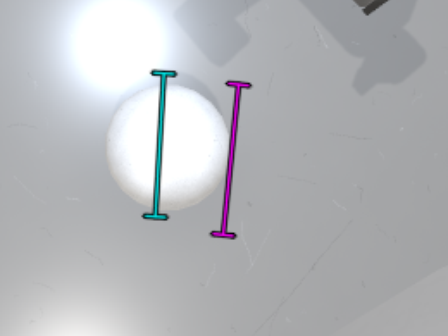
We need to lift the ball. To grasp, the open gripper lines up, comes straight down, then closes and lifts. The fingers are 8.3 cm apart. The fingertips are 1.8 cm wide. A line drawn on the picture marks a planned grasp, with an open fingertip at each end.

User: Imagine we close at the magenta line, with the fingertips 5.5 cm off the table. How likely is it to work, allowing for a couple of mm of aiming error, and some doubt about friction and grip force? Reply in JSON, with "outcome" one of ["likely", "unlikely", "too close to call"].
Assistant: {"outcome": "unlikely"}
